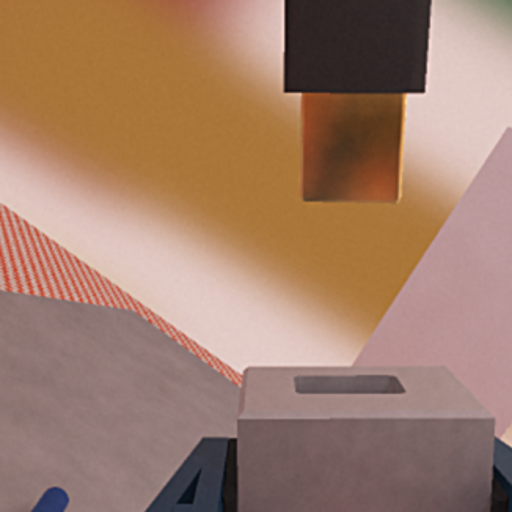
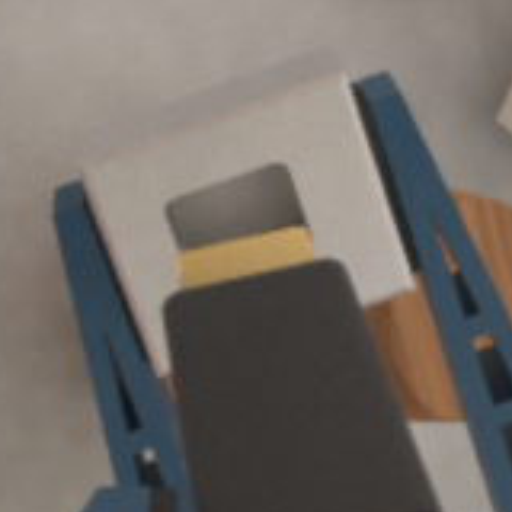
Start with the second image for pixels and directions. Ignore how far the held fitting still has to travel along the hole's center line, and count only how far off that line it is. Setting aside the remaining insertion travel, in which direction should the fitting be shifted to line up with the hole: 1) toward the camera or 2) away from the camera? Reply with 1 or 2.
2
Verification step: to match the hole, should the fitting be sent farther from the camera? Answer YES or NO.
YES
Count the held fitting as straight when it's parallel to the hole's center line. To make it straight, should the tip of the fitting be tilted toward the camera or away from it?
The tip should be tilted 7.7° away from the camera.
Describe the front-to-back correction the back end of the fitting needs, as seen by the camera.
Leaning toward the camera
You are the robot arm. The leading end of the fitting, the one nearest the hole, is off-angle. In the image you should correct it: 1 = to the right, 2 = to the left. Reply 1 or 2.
1
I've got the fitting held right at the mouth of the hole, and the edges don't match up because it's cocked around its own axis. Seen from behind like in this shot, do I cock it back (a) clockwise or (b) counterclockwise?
b
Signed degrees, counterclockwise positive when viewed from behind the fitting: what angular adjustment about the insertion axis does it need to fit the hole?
+7.4
